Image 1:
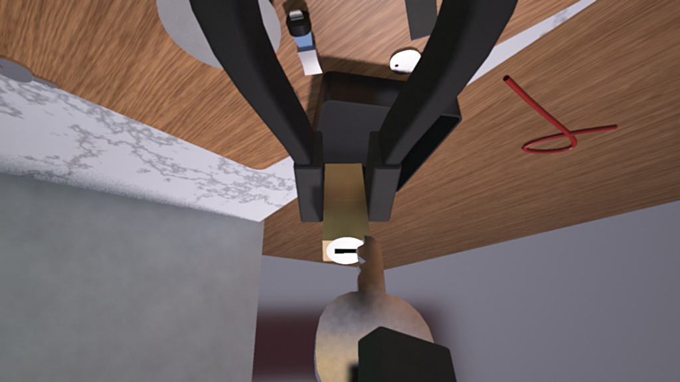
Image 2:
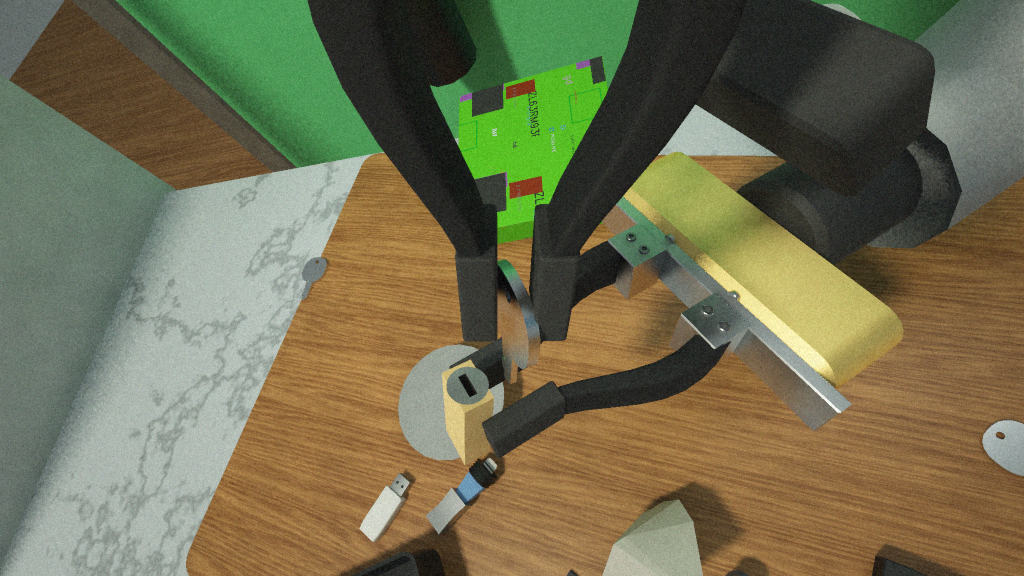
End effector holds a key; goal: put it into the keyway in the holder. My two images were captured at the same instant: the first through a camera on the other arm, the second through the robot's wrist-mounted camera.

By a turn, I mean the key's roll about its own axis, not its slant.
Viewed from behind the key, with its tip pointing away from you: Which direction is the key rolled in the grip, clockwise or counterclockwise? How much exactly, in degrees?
counterclockwise, 21.4°

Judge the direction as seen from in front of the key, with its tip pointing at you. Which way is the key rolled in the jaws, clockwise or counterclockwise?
clockwise

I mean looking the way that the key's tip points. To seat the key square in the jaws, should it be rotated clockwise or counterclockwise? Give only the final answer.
clockwise

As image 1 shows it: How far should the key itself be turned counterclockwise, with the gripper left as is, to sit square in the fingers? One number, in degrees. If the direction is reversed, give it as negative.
-21.4
